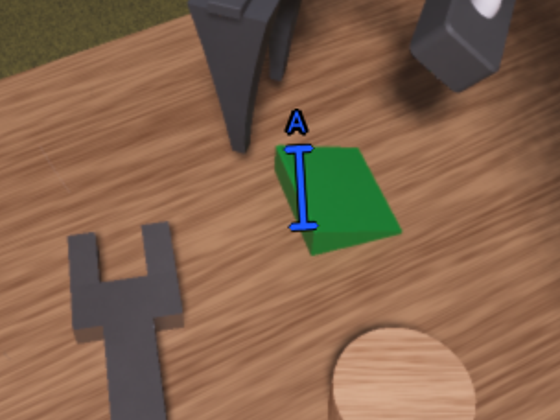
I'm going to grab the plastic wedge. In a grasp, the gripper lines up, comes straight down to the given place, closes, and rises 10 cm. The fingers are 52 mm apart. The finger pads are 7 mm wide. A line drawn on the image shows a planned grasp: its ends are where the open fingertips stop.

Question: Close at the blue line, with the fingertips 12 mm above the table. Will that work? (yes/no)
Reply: no
